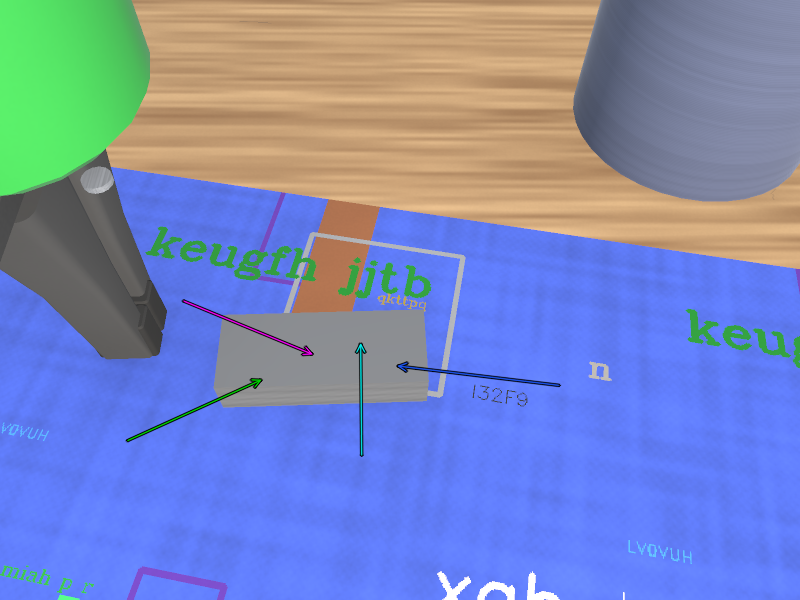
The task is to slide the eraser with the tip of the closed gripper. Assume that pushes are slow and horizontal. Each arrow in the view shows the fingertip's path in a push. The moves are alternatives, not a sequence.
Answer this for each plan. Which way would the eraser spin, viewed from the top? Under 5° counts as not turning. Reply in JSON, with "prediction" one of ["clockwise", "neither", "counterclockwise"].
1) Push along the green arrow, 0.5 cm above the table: {"prediction": "neither"}
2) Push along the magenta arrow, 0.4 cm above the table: {"prediction": "counterclockwise"}
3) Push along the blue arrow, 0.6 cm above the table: {"prediction": "neither"}
